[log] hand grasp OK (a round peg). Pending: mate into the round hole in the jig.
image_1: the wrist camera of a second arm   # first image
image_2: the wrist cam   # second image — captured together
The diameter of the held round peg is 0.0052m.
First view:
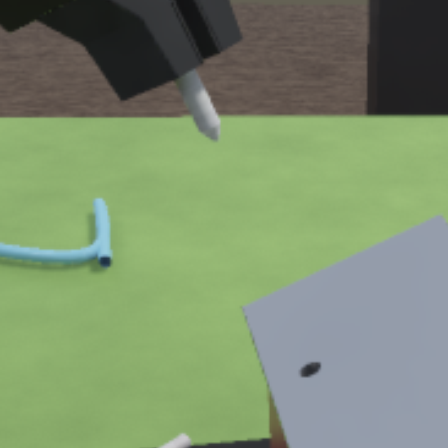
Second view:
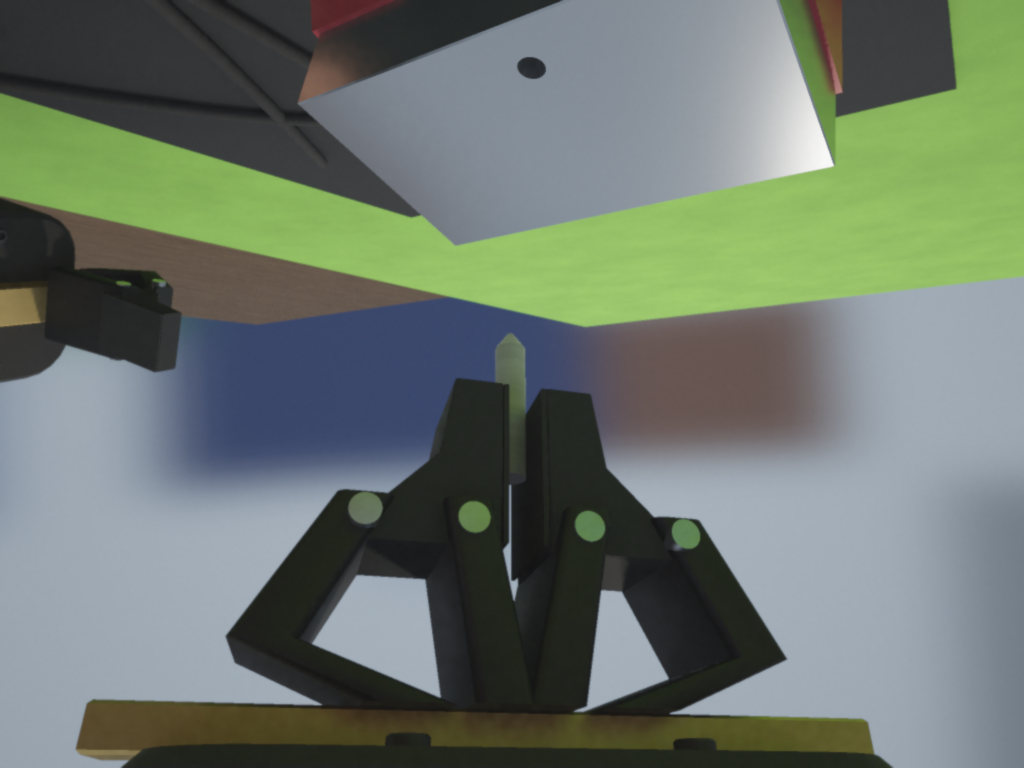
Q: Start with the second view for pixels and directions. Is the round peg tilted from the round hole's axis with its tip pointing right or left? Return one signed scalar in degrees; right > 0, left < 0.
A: -8
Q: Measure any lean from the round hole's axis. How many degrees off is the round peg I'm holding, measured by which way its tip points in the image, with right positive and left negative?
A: -8°
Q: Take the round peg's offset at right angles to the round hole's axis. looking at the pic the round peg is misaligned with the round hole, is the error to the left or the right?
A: to the right
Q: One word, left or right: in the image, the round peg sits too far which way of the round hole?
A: right
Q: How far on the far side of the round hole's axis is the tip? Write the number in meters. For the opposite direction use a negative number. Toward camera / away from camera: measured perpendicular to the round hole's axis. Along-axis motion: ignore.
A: +0.0006
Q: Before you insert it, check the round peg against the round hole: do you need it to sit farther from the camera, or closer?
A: Closer
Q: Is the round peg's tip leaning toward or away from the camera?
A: It's leaning away from the camera.
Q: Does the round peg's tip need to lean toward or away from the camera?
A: It needs to lean toward the camera.
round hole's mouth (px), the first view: (310, 369)
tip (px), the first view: (217, 140)
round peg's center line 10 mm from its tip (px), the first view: (195, 96)
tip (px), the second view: (510, 334)
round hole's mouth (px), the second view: (531, 68)
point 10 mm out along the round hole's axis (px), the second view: (524, 106)
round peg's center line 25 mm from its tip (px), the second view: (510, 463)
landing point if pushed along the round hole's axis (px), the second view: (554, 74)
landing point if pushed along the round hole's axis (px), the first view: (319, 357)
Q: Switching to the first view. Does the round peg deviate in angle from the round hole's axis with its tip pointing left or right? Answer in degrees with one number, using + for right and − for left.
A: +1
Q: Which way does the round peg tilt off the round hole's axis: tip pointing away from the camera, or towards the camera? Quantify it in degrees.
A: towards, 11 degrees
